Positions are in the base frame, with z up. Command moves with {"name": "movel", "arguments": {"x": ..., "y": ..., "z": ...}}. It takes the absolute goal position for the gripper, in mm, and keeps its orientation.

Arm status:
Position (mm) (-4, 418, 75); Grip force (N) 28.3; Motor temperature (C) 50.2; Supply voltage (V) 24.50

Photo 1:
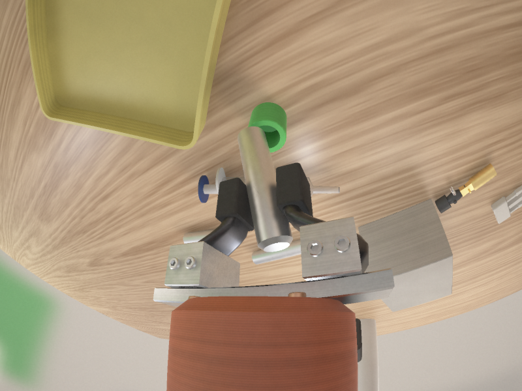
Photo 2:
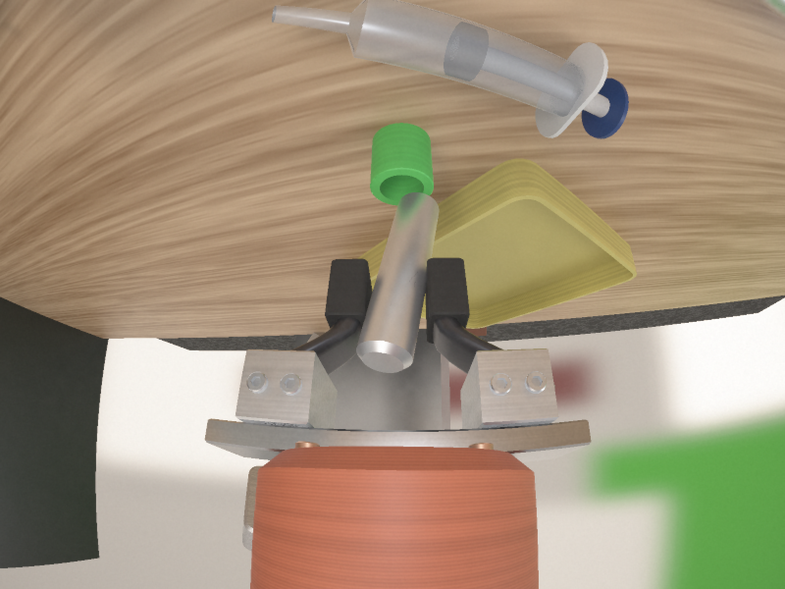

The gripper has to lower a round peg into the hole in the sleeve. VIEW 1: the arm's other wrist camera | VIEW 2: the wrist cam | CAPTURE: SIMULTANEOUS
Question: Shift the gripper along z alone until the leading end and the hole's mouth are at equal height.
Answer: {"name": "movel", "arguments": {"x": -4, "y": 418, "z": 72}}
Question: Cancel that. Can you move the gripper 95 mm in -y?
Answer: {"name": "movel", "arguments": {"x": -4, "y": 323, "z": 75}}
